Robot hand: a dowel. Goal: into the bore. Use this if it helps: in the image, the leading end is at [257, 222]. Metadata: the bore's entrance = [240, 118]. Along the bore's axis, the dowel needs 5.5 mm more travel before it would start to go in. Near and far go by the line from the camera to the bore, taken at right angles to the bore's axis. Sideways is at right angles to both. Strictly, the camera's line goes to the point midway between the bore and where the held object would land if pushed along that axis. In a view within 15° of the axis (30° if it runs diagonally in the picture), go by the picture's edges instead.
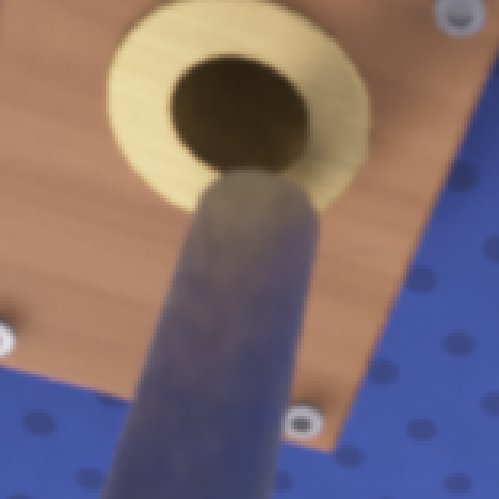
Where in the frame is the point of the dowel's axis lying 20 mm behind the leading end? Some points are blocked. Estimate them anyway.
[230, 331]

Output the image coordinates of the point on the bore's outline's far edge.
[225, 175]

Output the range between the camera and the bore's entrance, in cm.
15.3 cm

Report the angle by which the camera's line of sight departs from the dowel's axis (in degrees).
33

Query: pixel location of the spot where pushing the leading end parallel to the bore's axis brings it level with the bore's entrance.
[264, 196]

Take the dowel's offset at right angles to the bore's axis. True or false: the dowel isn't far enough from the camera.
False

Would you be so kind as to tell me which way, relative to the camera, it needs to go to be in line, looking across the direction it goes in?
Toward the camera

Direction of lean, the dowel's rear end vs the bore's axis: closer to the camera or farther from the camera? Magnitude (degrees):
0°
